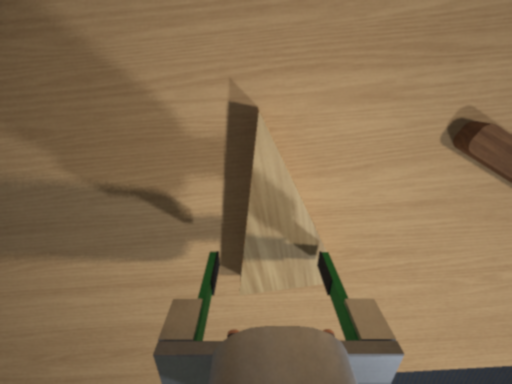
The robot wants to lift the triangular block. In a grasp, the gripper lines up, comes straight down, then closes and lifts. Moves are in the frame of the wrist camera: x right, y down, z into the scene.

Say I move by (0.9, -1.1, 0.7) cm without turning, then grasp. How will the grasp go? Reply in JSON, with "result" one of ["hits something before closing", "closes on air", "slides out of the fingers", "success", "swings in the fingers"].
{"result": "success"}

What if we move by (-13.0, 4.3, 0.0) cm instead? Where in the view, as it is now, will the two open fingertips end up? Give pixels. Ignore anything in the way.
(21, 324) and (120, 324)

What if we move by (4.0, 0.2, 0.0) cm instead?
(279, 260) and (378, 260)
